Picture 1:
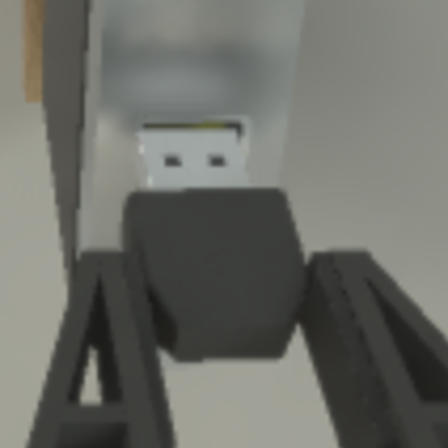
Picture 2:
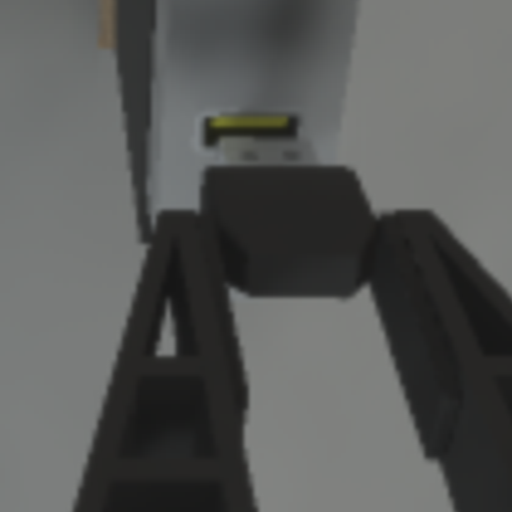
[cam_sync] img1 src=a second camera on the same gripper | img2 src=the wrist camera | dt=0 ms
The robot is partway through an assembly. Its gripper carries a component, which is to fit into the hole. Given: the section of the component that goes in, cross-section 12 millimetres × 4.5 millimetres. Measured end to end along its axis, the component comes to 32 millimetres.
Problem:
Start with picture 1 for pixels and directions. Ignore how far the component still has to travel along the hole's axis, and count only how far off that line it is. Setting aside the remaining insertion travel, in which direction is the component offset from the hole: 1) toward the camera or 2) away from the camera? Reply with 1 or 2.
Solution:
1
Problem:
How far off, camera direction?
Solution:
1.8 mm too close to the camera.
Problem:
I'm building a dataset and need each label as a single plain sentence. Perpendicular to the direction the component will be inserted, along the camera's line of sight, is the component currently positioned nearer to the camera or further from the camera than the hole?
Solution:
It is positioned nearer to the camera.
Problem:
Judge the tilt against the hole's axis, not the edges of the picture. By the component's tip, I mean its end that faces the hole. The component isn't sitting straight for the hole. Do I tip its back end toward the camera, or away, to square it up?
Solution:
Toward
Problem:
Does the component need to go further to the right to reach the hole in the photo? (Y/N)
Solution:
Y
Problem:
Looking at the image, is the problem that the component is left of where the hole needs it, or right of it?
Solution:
It's left of it.
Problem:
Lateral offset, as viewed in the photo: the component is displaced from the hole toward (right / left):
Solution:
Left
